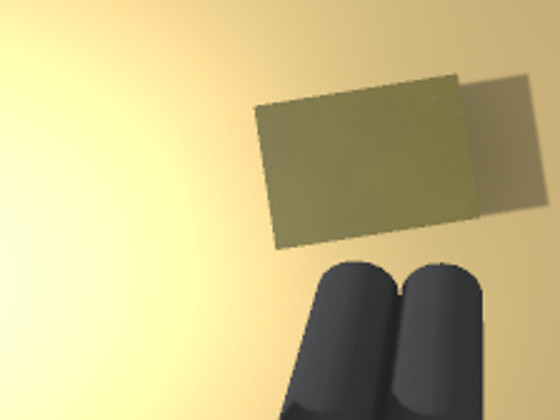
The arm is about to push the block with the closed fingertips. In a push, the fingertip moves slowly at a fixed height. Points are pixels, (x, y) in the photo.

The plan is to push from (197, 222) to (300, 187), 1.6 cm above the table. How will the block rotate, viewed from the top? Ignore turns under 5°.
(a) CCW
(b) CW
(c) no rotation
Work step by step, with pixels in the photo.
In the photo, it goes mostly right.
The center of mass is at (372, 163).
The push's line passes through the center of mass.
Pushing right, through the center of mass, slides it with almost no turn.
Answer: c
